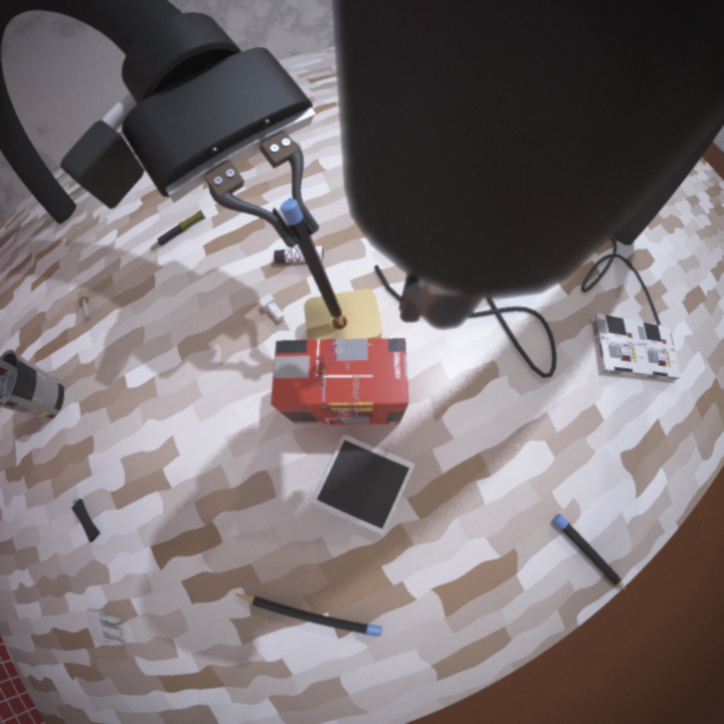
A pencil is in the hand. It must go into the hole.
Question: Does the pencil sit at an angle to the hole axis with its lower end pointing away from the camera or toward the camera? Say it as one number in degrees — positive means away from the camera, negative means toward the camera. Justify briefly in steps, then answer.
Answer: Lower end at [342, 325]
50 mm back along its center line: [325, 287]
If it were straight, that would be at [336, 293]
The difference has a component of 8.7 px away from the camera
At about 1.23 px/mm, that's 8.7 / 1.23 = 7.1 mm
Its tail end leans asin(7.1 / 50) = 8° that way, so its lower end points toward the camera
So: -8
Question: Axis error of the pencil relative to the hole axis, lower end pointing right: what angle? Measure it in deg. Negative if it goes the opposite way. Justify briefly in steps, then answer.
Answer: Lower end at [342, 325]
50 mm back along its center line: [325, 287]
If it were straight, that would be at [336, 293]
The difference has a component of 9.9 px left
At about 1.47 px/mm, that's 9.9 / 1.47 = 6.7 mm
Its tail end leans asin(6.7 / 50) = 8° that way, so its lower end points right
So: 8
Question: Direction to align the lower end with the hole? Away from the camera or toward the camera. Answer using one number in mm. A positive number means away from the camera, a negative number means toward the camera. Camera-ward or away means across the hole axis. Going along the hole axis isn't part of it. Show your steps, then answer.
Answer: Lower end at [342, 325], hole at [339, 322]
Gap along the axis ≈ 0.2 mm
Pushed straight in, it lands at [342, 325]
Its miss has a component of 4.2 px toward the camera
Scale that way ≈ 1.1 px/mm
Offset = 4.2 / 1.1 = 3.8 mm
So: 3.8
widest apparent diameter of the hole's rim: 15 px
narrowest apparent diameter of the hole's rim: 13 px
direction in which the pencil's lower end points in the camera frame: [0.19, 0.44, 0.88]
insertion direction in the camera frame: [0.03, 0.34, 0.94]
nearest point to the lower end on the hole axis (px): [338, 321]
